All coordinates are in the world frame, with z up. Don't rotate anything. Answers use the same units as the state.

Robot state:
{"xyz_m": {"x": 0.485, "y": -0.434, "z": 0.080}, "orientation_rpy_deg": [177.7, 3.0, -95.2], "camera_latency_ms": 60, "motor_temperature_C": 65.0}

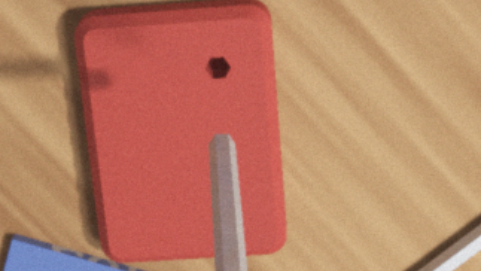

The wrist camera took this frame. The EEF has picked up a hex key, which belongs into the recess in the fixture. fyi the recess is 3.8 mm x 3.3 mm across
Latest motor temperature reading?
65.0 C
